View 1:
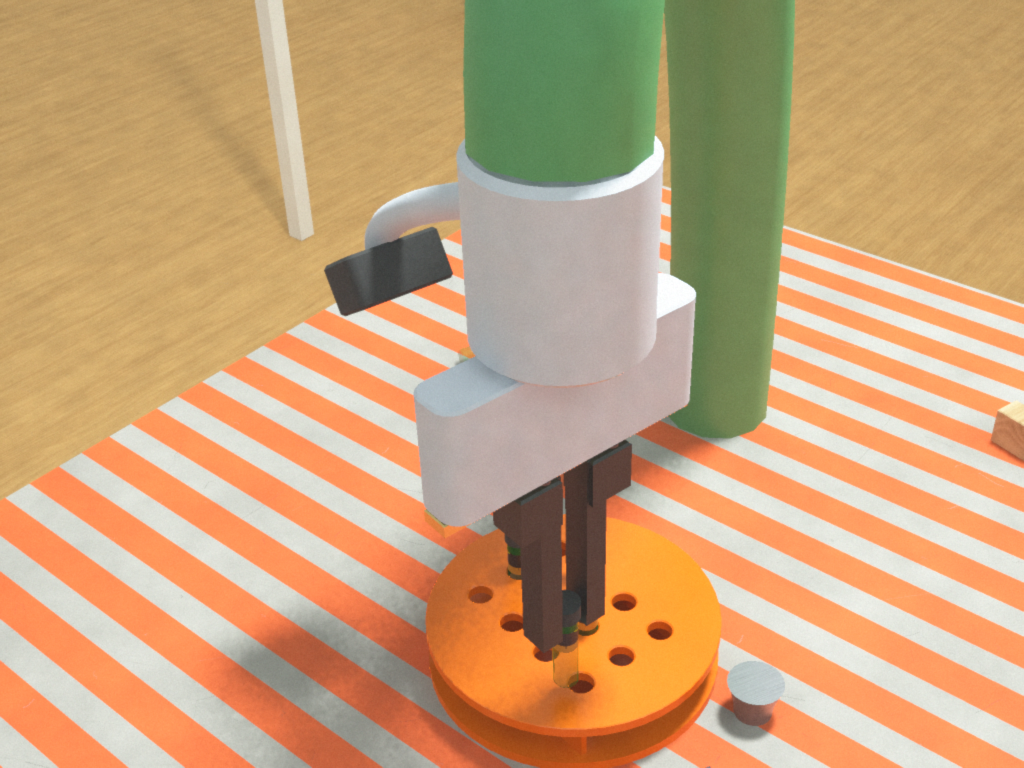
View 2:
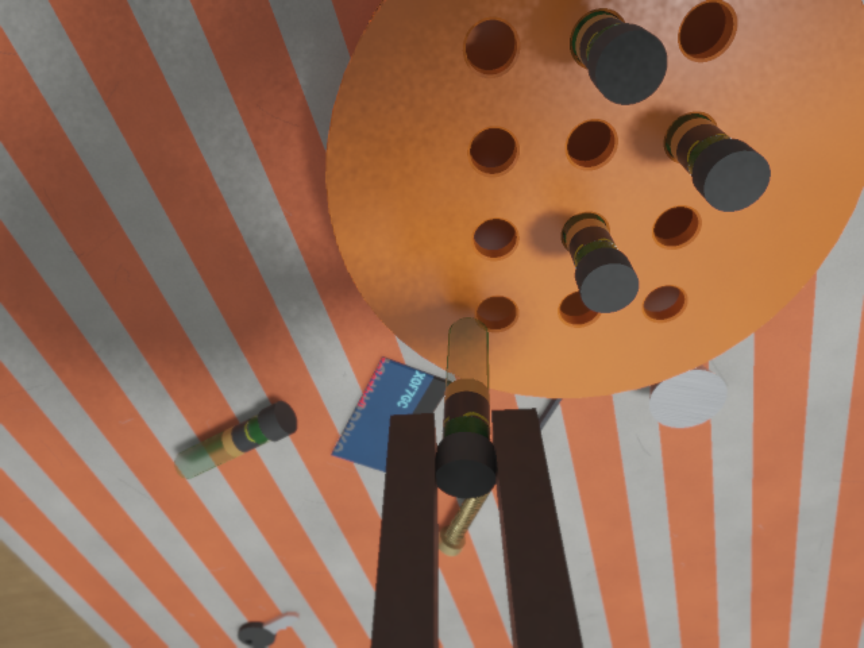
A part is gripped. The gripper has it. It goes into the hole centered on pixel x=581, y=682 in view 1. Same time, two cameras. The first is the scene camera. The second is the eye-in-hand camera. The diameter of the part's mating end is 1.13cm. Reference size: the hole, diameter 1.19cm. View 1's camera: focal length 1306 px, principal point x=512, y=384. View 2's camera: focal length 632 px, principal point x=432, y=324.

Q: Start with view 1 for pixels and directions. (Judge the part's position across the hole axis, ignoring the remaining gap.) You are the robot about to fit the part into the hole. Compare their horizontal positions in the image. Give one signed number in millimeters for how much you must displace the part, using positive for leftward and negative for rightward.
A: -6.8 mm
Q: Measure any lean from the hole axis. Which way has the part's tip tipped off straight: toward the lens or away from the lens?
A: Away from the lens, by 5.2°.
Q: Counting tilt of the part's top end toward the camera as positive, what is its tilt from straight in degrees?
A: 5.2°
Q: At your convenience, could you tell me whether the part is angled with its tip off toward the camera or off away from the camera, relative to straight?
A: Away
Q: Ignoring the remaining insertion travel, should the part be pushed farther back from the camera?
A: Yes.
